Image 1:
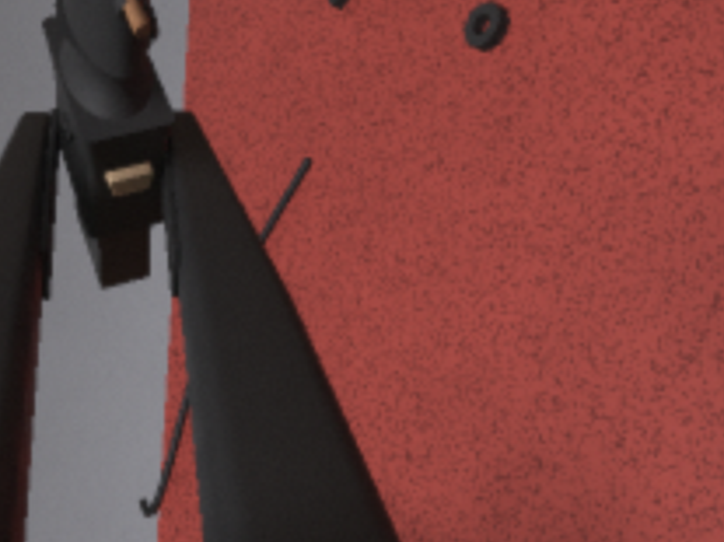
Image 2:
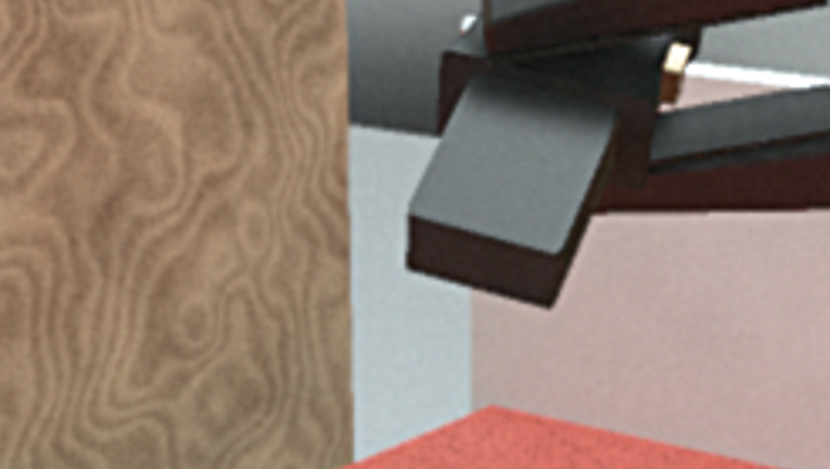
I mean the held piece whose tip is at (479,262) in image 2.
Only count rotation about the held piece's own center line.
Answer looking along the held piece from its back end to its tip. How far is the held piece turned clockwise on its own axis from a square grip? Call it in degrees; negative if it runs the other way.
-15

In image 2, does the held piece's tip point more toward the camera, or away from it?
Toward

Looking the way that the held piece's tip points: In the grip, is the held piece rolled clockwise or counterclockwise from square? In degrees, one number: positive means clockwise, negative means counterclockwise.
-15

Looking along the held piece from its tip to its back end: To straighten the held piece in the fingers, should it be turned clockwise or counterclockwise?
Counterclockwise
